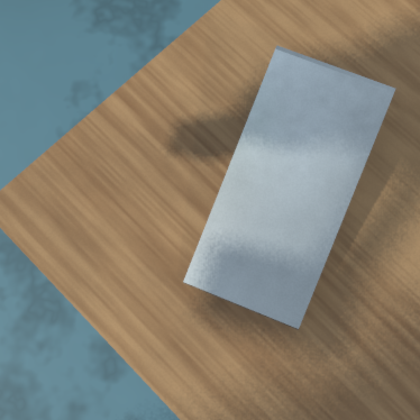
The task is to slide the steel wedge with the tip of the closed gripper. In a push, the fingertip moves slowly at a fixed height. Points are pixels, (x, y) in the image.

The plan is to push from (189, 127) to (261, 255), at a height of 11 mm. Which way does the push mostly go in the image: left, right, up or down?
down

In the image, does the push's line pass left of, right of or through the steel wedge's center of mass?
Left of it

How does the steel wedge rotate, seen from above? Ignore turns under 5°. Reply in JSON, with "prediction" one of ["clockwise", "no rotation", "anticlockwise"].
{"prediction": "anticlockwise"}
